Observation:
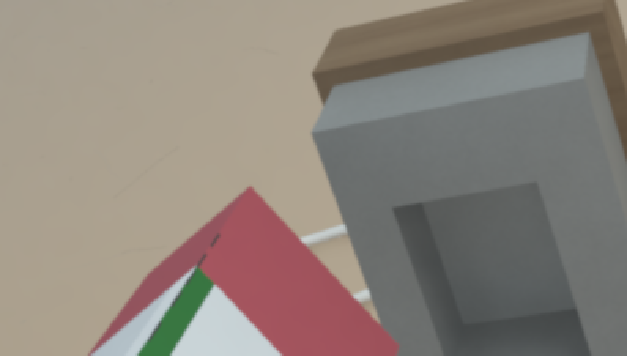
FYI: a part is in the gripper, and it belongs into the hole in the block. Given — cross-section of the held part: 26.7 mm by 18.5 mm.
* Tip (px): x=271, y=309
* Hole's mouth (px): x=492, y=284
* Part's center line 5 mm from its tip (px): x=262, y=327
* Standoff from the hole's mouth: 0.0207 m
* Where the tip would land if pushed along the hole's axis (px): x=310, y=220

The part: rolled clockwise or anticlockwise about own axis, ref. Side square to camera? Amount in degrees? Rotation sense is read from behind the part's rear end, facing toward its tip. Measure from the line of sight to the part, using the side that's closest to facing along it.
Clockwise, 21°

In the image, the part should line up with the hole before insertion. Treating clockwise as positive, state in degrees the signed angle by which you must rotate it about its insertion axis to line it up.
+27°

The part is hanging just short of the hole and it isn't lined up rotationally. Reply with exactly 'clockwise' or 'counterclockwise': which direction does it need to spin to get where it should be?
clockwise

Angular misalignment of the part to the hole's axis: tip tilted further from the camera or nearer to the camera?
Further

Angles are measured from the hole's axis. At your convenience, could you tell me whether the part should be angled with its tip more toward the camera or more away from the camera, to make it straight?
Toward
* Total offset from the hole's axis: 0.0262 m
